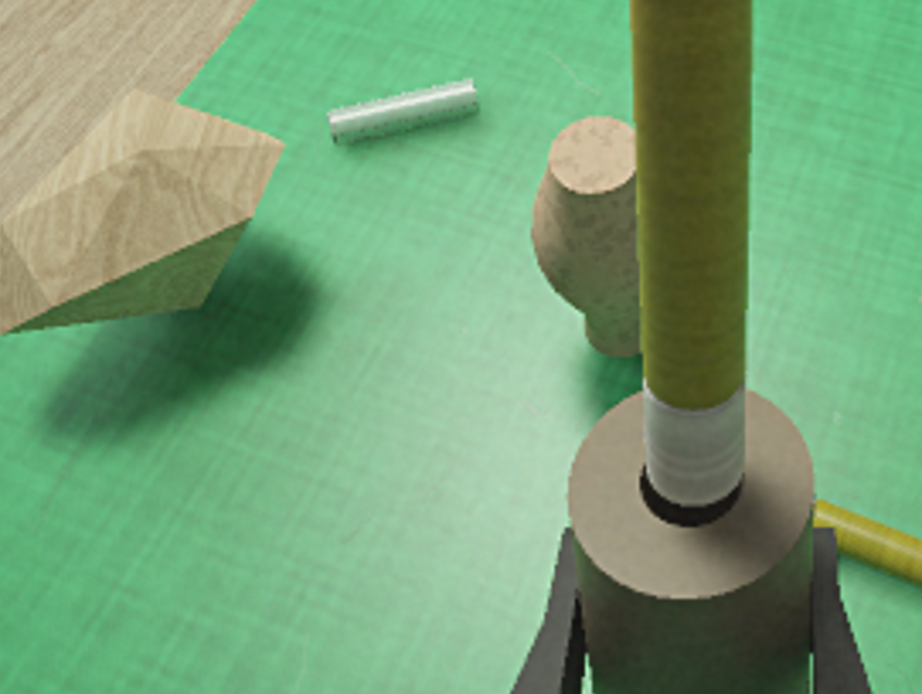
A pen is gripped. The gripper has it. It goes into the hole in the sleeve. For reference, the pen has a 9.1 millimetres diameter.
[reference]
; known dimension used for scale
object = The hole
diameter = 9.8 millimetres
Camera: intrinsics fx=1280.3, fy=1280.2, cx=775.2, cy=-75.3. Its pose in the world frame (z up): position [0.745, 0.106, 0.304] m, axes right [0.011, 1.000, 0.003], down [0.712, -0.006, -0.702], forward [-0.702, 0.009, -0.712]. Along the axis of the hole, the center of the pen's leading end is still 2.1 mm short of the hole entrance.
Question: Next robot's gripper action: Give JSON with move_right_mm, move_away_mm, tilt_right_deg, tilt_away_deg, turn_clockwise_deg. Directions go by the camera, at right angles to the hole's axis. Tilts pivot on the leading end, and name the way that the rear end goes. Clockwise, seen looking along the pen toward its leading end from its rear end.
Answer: {"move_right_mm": -0.4, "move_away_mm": 0.4, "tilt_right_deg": -2, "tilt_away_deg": -1, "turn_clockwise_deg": 0}
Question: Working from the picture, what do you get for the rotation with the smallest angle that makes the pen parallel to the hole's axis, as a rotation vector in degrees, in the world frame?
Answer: [1, 1, 0]
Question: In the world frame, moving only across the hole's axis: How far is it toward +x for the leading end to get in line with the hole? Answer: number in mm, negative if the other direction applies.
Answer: -0.4
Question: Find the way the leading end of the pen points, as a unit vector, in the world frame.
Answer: [0.26, -0.03, -0.96]
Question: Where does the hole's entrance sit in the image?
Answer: (691, 479)
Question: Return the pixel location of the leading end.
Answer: (695, 469)
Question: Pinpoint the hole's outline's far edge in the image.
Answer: (689, 436)
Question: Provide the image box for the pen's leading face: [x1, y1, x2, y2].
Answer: [657, 437, 733, 502]
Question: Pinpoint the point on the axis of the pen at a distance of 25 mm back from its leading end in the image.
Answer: (693, 274)
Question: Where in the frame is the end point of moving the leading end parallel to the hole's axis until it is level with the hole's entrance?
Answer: (696, 483)
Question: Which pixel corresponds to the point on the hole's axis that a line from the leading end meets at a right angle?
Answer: (690, 465)
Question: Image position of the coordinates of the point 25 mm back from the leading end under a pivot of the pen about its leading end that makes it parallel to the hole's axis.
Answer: (685, 277)
